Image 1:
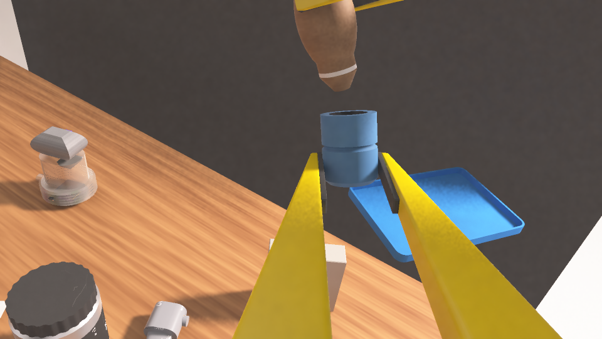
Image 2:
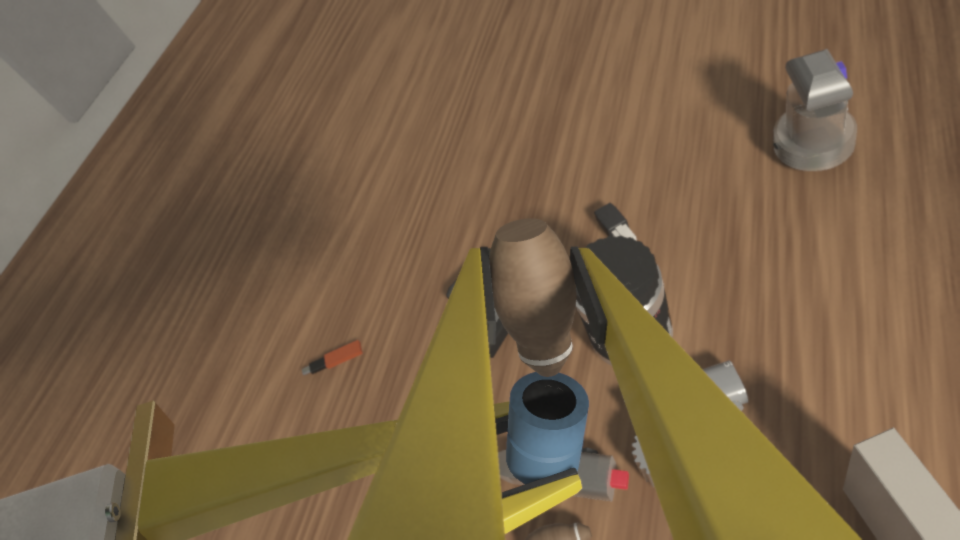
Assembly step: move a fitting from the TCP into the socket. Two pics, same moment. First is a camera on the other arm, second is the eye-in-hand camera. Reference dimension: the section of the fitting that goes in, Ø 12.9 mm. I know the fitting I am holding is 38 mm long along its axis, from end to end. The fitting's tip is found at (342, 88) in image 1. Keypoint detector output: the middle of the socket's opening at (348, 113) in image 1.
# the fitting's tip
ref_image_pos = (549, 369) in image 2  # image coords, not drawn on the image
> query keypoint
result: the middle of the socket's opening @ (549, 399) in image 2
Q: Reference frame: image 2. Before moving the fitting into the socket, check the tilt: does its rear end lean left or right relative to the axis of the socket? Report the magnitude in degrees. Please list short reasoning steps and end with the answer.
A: Leading end at (549, 369)
30 mm back along its center line: (527, 261)
If it were straight, that would be at (560, 269)
The difference has a component of 34.0 px left
At about 4.57 px/mm, that's 34.0 / 4.57 = 7.4 mm
Its rear end leans asin(7.4 / 30) = 14° that way, so its leading end points right
So: Left, 14°
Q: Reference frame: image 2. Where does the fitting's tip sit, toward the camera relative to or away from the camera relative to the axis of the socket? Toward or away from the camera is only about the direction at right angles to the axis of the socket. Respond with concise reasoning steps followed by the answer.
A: Image 2: leading end at (549, 369), socket at (549, 399)
Image 1: leading end at (342, 88), socket at (348, 113)
Let g be the gap along the axis, d the offset away from image 2's camera, and s the offset to the right in image 2
s ≈ -0.8 mm
In image 2 it looks 7.0 mm out along the axis: 0.69 g + 0.73 d = 7.0
In image 1 it looks 8.3 mm out along the axis: 1.0 g + 0.03 d + 0.09 s = 8.3
Solving: g = 8.3 mm, d = 1.7 mm
So: Away
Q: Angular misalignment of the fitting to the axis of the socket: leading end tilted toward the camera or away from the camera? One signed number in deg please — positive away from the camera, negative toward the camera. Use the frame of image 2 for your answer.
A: -7
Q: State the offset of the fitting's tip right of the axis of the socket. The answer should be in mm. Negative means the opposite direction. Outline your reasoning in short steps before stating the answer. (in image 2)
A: Leading end at (549, 369), socket at (549, 399)
Gap along the axis ≈ 8.4 mm
Pushed straight in, it lands at (546, 393)
Its miss has a component of 3.2 px left
Scale that way ≈ 4.06 px/mm
Offset = 3.2 / 4.06 = 0.8 mm
So: -0.8
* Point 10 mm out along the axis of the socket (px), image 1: (347, 83)
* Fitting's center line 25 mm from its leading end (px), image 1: (324, 14)
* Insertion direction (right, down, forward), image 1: [0.06, 0.98, 0.21]
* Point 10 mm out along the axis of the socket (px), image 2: (552, 369)
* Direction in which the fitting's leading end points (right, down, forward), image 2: [0.20, 0.87, 0.45]
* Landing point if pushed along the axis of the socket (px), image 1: (343, 113)
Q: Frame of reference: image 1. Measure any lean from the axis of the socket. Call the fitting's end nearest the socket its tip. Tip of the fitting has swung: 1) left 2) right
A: 2
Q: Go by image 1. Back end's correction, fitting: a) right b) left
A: a
